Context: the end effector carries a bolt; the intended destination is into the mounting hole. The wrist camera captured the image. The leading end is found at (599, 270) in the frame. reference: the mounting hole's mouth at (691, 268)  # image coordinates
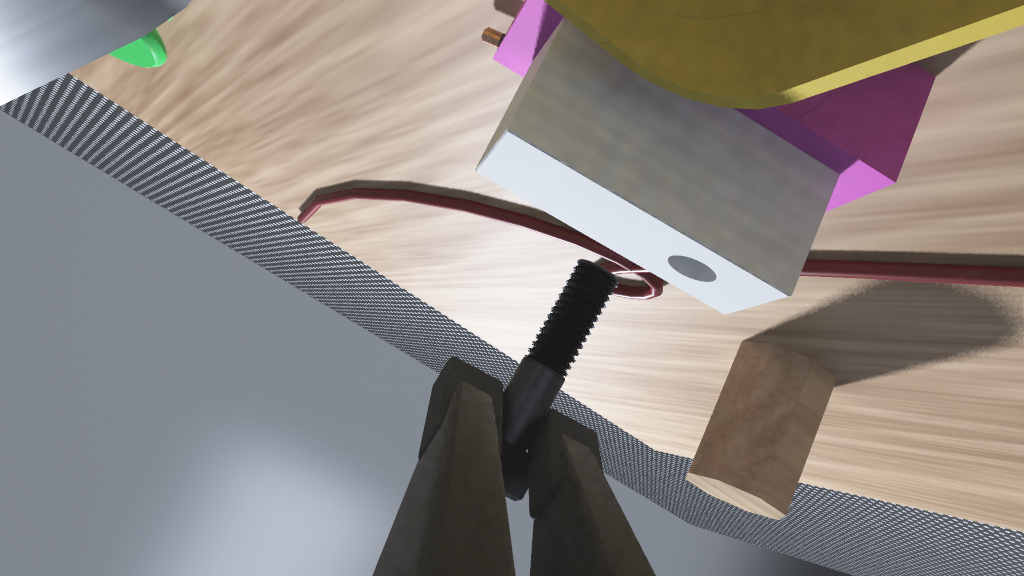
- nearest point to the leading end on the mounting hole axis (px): (671, 316)
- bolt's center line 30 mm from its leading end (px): (509, 431)
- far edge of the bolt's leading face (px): (598, 275)
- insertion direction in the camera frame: [0.43, -0.87, 0.26]
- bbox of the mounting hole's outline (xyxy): [667, 255, 716, 281]

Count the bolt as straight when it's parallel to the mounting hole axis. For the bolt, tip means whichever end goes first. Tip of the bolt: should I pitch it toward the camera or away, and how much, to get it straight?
Away, 6°

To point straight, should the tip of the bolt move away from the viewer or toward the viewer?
away
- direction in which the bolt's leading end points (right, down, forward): [0.49, -0.86, 0.15]
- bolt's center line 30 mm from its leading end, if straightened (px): (521, 435)
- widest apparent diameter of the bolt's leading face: 46 px
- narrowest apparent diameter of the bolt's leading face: 10 px

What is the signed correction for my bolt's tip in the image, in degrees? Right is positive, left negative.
-4°
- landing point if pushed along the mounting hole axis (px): (621, 222)
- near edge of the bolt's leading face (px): (600, 265)
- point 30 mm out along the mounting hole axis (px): (623, 426)

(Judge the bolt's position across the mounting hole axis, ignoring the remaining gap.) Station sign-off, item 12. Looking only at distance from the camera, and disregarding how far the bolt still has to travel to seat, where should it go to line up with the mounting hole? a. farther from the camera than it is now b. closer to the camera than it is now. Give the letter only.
a

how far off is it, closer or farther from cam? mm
closer, 6.5 mm
